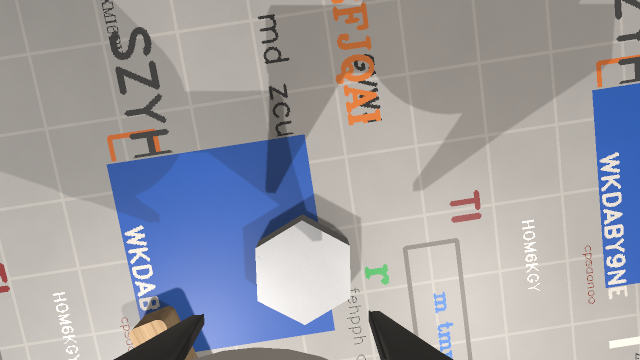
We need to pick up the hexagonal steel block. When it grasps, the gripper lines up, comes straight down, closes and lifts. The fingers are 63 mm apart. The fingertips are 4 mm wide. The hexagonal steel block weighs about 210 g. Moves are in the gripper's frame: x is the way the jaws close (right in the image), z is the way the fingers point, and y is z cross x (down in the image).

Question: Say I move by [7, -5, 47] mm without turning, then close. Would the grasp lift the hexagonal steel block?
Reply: Yes.

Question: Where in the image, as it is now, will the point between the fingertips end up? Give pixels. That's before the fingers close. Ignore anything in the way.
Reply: [307, 263]

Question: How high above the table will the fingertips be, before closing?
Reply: 9 mm

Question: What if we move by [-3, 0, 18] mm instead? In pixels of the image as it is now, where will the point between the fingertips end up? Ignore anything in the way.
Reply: [283, 297]

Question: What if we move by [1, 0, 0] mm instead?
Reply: [290, 317]
